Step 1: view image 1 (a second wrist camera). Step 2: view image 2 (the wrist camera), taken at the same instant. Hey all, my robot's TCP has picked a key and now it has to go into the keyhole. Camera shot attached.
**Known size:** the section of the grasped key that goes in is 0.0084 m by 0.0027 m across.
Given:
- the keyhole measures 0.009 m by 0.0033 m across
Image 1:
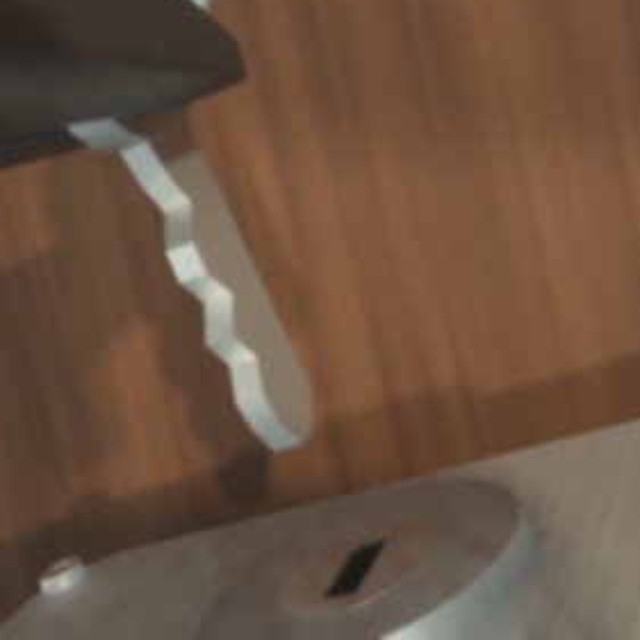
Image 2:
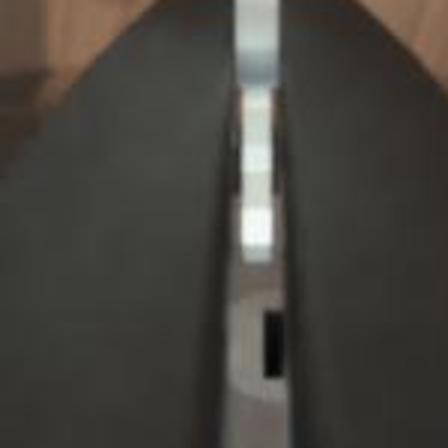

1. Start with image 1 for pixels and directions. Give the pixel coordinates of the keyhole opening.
[356, 568]

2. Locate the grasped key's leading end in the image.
[294, 441]

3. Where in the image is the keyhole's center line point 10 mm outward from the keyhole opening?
[307, 462]

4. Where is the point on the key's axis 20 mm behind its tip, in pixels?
[197, 232]

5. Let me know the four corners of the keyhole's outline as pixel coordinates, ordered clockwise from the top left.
[355, 545], [389, 537], [357, 592], [321, 600]

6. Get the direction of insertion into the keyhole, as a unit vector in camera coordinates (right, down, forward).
[0.41, 0.91, 0.08]

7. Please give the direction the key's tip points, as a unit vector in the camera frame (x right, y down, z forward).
[0.41, 0.91, 0.08]

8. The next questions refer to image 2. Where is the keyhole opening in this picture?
[278, 343]

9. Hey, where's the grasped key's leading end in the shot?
[256, 251]

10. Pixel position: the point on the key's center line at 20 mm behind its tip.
[256, 118]

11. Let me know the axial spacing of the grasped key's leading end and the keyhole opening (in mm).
10.9

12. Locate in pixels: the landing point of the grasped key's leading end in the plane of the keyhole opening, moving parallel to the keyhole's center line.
[256, 316]

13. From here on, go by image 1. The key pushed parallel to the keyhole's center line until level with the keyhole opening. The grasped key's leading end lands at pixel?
[345, 552]

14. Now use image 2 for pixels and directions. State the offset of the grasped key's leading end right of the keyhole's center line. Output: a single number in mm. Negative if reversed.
-2.4

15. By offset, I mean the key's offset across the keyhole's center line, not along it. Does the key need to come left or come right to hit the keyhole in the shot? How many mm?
Right, 2.4 mm

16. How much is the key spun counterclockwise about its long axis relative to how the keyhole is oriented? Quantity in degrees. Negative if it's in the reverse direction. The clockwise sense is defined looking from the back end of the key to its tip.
0

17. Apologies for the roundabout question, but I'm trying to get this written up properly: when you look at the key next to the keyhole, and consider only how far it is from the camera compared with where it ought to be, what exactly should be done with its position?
Move it closer to the camera

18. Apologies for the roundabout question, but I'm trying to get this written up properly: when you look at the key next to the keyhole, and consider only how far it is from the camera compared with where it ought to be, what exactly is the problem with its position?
It's too far from the camera

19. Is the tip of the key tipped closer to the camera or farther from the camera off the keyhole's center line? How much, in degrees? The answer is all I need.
0°

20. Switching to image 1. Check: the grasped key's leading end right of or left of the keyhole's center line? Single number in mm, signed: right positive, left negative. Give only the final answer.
-0.3
